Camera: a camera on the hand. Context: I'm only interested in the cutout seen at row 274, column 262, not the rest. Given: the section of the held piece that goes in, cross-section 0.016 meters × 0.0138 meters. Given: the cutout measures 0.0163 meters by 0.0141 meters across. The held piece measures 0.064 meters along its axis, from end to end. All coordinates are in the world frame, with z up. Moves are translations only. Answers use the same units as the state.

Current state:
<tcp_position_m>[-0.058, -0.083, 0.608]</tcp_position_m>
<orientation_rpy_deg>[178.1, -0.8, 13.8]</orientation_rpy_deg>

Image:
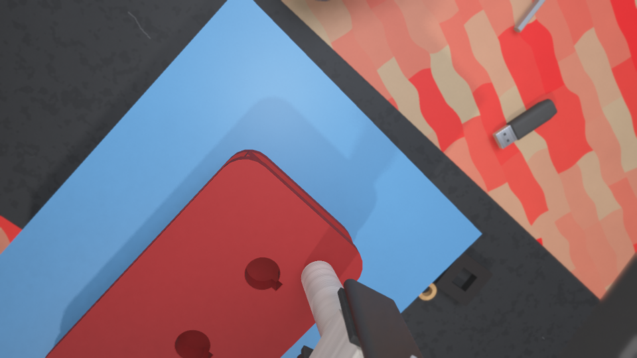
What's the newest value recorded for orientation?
[178.1, -0.8, 13.8]
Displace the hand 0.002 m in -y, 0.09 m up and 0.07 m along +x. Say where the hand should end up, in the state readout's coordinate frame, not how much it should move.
[0.012, -0.085, 0.698]
